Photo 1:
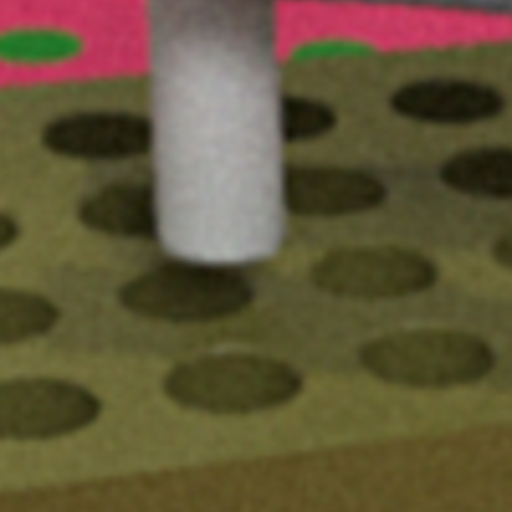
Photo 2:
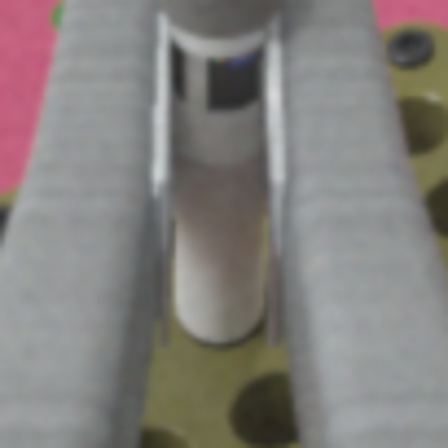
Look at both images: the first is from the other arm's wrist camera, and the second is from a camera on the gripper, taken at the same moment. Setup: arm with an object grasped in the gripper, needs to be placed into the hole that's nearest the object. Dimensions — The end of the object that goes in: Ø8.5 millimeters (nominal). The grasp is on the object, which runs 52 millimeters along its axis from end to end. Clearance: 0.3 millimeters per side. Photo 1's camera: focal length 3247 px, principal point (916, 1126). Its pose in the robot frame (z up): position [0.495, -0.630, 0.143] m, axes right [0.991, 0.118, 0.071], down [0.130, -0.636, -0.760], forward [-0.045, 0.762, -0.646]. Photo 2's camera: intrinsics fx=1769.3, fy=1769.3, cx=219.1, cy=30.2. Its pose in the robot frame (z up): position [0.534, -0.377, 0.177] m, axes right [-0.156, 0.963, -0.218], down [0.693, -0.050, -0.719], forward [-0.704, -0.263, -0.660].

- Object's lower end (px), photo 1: (221, 247)
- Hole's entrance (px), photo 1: (185, 290)
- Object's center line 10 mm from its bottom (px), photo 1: (215, 99)
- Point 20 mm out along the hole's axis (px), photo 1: (162, 10)
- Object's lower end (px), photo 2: (219, 311)
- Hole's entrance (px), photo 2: (227, 310)
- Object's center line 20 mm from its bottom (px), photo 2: (219, 173)
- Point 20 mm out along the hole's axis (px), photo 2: (182, 180)
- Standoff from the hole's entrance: 3 mm
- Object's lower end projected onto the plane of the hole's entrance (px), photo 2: (227, 332)
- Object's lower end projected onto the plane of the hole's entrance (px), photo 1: (225, 293)

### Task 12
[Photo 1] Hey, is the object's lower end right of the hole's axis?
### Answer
Yes

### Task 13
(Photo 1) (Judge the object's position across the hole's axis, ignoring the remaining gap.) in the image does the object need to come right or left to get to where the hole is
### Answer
left

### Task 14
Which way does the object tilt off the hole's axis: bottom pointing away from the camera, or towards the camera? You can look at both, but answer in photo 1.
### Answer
Towards

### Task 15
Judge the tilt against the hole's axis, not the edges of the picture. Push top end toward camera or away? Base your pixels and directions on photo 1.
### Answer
toward
